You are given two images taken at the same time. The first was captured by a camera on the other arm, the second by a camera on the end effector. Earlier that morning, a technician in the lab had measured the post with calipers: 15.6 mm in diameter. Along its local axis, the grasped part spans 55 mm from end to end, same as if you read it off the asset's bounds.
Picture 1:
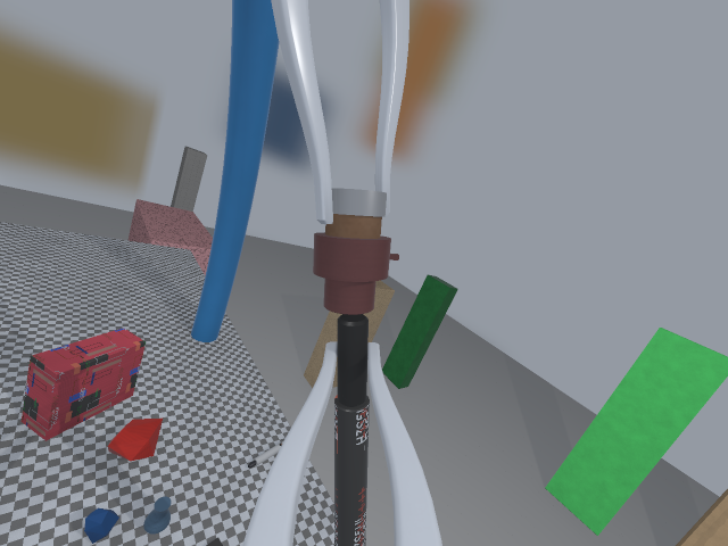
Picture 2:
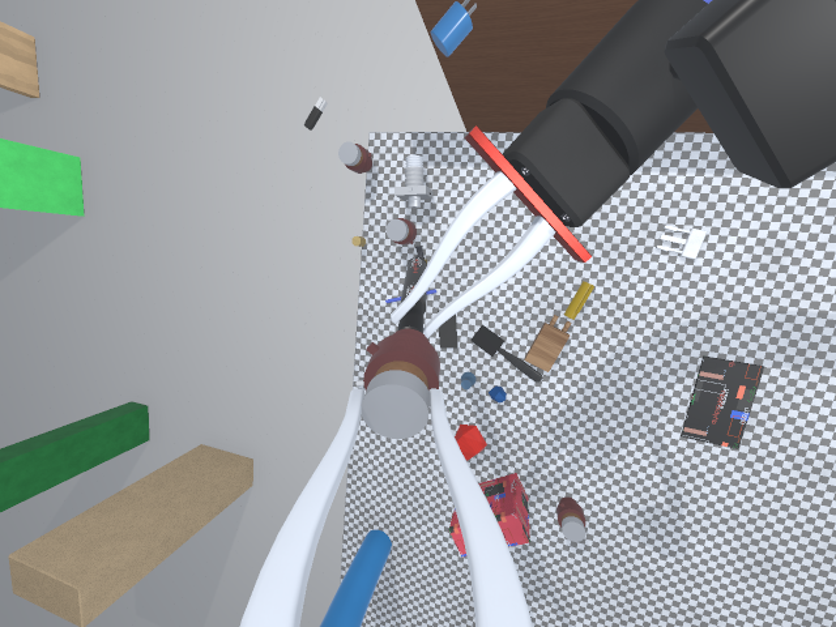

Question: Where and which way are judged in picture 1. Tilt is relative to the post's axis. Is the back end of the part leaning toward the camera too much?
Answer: No
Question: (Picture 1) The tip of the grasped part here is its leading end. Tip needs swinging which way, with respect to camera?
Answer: Away from the camera.
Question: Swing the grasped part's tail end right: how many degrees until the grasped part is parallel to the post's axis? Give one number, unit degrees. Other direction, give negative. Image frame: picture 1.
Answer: -3
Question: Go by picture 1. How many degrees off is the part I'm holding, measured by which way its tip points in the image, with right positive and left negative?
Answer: -3°
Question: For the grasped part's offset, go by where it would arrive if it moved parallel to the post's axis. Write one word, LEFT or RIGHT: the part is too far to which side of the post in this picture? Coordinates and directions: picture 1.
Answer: LEFT
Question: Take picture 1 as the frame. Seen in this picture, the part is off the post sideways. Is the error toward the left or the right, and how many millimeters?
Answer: Toward the left, 2.0 mm
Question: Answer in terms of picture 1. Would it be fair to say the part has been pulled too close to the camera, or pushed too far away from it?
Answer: pushed
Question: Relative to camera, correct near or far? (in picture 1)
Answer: Near
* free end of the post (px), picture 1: (352, 317)
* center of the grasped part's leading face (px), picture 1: (348, 306)
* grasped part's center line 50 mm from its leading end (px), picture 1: (354, 202)
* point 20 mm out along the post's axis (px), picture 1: (353, 277)
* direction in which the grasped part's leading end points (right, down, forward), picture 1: [-0.07, 0.98, 0.20]
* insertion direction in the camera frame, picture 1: [-0.02, 0.97, 0.24]
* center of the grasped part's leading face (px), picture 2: (409, 348)
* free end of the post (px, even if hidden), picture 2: (409, 339)
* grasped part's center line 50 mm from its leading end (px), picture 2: (396, 405)
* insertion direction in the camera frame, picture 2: [0.03, -0.41, 0.91]
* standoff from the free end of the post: 4.6 mm
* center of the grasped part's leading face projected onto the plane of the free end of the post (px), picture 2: (409, 344)
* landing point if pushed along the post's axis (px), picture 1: (348, 315)
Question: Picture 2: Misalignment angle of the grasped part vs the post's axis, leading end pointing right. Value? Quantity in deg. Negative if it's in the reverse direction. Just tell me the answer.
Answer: 3
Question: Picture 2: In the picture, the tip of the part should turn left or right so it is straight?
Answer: left
